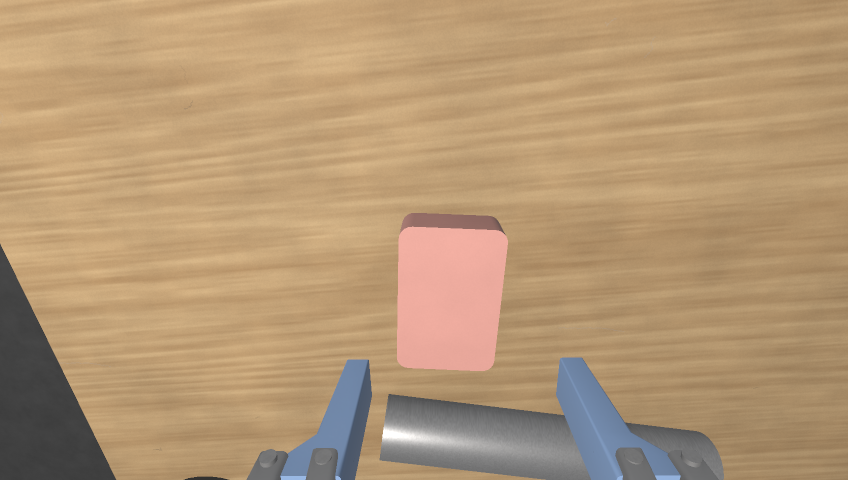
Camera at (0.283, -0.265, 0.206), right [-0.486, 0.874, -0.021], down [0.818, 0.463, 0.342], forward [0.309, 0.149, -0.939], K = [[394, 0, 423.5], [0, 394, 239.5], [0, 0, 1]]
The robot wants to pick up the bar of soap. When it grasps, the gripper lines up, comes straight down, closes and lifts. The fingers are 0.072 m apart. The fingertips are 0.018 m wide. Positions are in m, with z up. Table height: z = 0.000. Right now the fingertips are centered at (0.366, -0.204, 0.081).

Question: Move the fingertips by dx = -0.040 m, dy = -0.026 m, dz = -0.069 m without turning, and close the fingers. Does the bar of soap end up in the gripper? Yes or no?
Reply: No

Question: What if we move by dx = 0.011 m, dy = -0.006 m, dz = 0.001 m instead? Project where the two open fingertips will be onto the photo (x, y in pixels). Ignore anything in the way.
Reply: (344, 394) and (528, 393)

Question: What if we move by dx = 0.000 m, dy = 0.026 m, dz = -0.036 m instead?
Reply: (429, 350) and (580, 349)

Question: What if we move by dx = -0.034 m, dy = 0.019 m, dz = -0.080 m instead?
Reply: (449, 252) and (578, 250)

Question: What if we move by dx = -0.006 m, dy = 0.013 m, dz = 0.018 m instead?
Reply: (404, 417) and (615, 416)
